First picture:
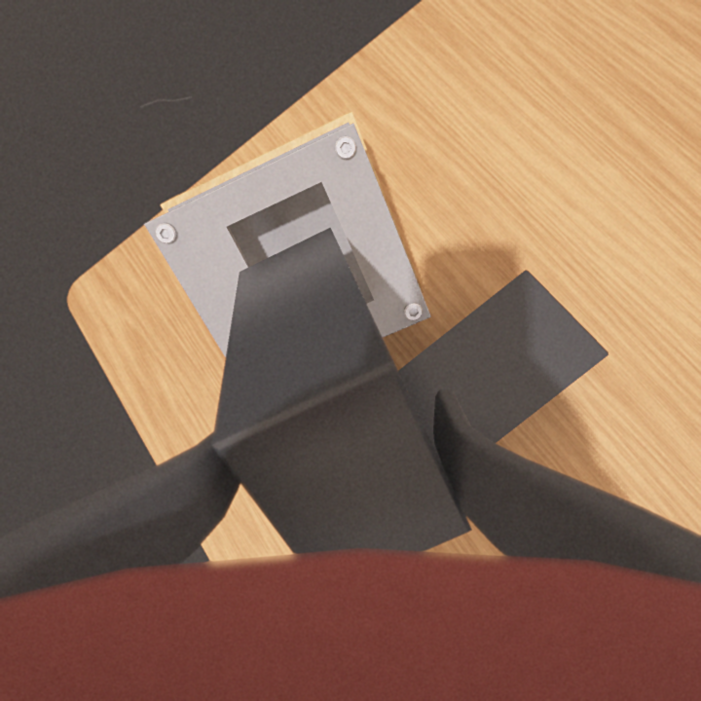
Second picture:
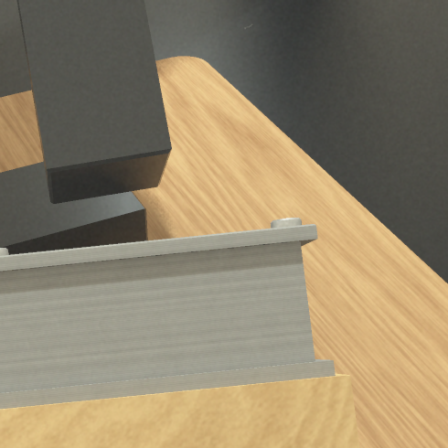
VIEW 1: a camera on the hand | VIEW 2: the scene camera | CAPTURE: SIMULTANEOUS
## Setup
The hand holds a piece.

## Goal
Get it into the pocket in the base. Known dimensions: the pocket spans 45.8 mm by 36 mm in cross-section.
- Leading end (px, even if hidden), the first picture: (313, 304)
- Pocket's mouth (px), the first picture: (303, 264)
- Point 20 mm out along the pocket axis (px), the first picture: (301, 281)
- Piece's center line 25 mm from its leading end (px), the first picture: (320, 336)
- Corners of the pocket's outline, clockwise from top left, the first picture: (225, 226), (321, 181), (374, 300), (286, 338)
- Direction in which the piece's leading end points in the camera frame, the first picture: [-0.14, -0.44, 0.88]
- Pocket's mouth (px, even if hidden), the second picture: (118, 256)
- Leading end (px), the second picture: (107, 180)
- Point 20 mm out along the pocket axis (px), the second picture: (110, 178)
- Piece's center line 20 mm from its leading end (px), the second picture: (94, 107)
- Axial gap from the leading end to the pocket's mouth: 20.8 mm
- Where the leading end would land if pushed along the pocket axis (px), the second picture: (116, 258)
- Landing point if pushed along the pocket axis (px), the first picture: (314, 285)
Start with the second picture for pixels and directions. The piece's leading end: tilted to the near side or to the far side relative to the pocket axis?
Near side
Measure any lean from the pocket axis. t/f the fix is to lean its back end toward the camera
true
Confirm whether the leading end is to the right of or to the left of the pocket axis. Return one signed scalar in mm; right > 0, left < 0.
-0.8
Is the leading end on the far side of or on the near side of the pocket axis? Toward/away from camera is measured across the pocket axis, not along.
Far side
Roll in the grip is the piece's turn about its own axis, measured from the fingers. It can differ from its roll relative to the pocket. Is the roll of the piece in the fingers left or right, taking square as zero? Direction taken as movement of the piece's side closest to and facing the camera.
Right
